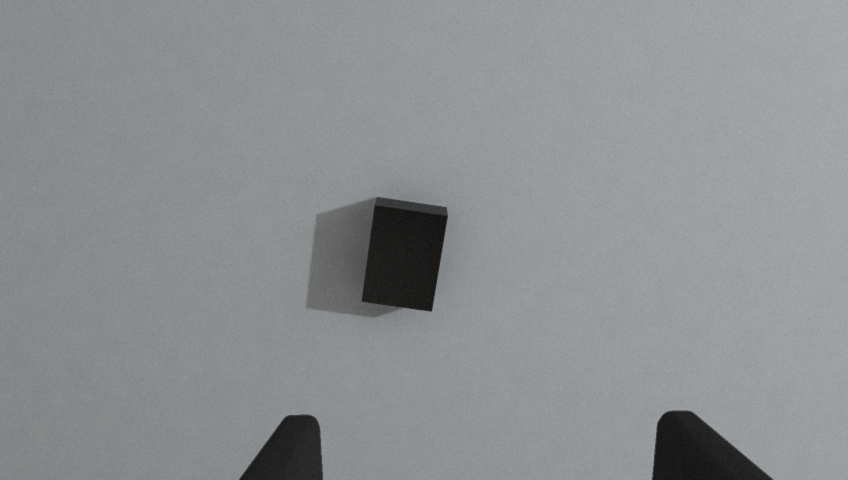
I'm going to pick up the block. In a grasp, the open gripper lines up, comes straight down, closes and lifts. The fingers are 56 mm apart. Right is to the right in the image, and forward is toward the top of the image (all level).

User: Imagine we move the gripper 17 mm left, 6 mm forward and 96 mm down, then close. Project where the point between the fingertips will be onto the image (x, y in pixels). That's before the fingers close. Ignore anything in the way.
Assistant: [403, 254]

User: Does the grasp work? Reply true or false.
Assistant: true
